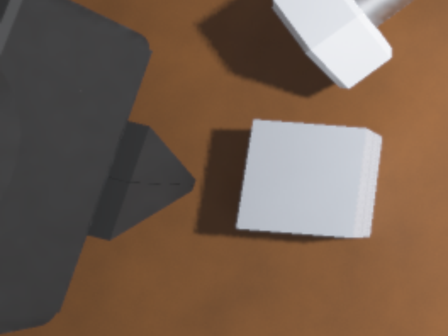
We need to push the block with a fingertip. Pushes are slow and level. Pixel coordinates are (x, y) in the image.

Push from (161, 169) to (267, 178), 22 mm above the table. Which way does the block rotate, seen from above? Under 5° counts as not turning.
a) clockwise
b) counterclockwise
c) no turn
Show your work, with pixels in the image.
In the image, it goes mostly right.
The center of mass is at (313, 180). Projected to the push's height, it's at (307, 178).
The push's line passes through the center of mass.
Pushing right, through the center of mass, slides it with almost no turn.
Answer: c
